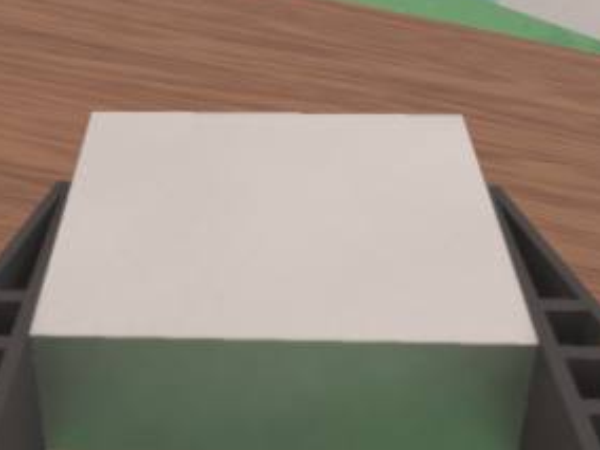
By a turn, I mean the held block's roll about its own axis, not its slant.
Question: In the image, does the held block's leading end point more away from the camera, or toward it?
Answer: away
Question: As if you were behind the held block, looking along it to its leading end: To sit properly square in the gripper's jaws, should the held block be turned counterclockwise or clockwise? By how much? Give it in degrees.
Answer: 0°
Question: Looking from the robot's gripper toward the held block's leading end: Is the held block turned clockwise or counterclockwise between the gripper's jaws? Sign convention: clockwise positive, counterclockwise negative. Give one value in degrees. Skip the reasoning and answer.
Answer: 0
